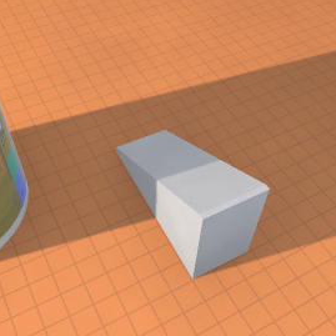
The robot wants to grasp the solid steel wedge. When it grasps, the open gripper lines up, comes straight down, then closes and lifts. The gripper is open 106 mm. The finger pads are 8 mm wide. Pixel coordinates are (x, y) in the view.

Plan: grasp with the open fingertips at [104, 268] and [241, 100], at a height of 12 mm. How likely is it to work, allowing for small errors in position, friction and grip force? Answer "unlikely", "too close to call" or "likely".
too close to call
